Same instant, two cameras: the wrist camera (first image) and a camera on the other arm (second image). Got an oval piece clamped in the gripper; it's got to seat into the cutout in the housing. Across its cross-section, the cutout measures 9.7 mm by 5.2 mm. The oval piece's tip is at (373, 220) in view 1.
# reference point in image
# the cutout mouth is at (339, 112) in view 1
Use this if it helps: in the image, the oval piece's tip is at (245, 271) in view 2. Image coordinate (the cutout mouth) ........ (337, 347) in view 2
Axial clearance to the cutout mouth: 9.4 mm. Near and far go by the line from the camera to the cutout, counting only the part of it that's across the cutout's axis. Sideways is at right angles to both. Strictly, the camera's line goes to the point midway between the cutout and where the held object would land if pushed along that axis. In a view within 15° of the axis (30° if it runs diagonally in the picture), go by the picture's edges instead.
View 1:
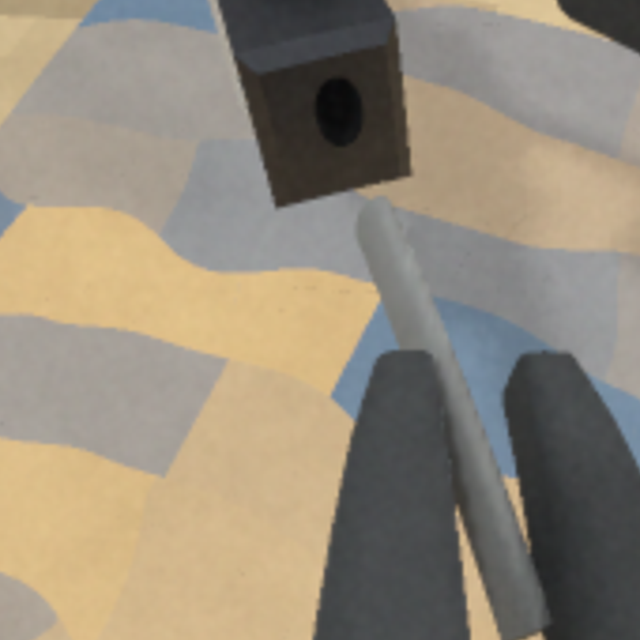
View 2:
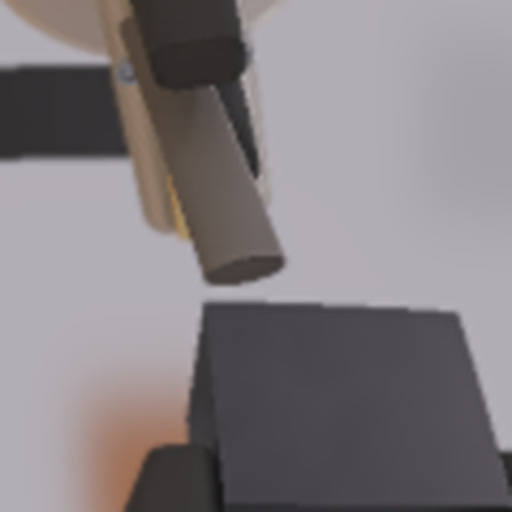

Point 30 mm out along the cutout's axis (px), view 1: (421, 328)
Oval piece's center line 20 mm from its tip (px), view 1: (439, 385)
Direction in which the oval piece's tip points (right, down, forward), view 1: [-0.24, -0.90, 0.37]
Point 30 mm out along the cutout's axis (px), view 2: (291, 152)
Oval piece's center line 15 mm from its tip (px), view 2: (208, 170)
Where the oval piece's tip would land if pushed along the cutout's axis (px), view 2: (256, 341)
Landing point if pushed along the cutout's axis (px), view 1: (352, 164)

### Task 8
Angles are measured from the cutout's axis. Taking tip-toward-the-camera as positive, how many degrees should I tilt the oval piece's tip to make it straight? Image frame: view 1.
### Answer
-10 degrees

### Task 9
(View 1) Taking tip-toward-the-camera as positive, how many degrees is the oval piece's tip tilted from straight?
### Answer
10 degrees

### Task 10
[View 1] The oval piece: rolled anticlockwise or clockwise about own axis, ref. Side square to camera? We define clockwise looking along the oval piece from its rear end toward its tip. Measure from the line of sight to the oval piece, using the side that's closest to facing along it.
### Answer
Clockwise

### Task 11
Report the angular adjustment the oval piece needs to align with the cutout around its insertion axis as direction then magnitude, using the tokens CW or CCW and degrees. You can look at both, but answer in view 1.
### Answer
CCW 11

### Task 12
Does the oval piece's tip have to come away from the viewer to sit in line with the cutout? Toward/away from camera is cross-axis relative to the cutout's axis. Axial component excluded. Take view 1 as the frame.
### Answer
No

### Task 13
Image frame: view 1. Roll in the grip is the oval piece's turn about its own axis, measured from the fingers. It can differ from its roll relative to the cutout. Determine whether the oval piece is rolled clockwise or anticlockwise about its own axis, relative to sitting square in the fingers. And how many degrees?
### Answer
1° clockwise

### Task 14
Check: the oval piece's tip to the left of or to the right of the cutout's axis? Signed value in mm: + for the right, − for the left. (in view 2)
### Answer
-7.3

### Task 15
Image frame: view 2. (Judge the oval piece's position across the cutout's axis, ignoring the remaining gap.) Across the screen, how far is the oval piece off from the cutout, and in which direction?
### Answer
7.3 mm to the left
